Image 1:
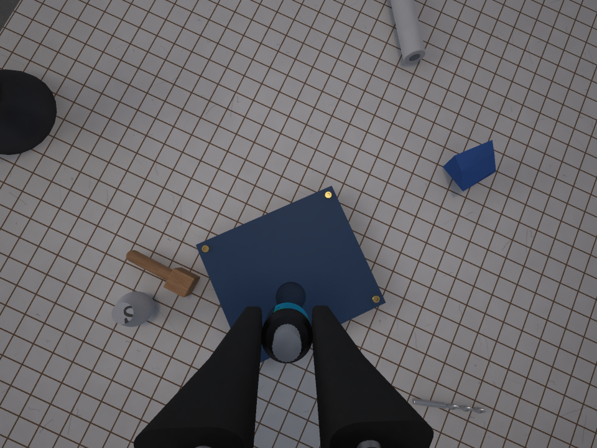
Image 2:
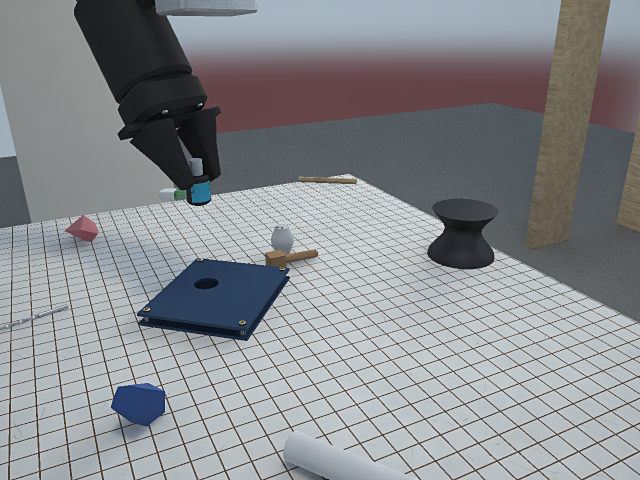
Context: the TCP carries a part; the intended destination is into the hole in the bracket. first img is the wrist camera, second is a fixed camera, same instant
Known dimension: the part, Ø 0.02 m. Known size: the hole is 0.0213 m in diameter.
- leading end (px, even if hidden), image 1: (287, 323)
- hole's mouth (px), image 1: (290, 297)
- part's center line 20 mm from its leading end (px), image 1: (287, 334)
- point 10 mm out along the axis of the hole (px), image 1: (290, 299)
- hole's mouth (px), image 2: (206, 283)
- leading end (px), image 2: (199, 202)
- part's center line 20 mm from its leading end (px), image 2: (197, 179)
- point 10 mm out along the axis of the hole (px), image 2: (205, 273)
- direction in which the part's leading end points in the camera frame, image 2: [0.00, 0.91, 0.41]
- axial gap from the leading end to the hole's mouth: 73.6 mm
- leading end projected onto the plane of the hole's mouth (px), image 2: (207, 282)
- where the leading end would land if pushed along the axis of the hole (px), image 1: (287, 299)
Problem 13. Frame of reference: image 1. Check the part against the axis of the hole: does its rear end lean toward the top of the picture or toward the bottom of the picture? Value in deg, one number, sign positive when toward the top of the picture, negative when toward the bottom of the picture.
1
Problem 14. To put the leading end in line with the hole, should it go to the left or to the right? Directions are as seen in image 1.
right
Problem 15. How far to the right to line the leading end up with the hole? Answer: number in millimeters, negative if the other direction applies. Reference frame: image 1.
2.1
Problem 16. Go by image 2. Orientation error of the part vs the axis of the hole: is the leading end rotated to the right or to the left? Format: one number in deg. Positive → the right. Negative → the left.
-1
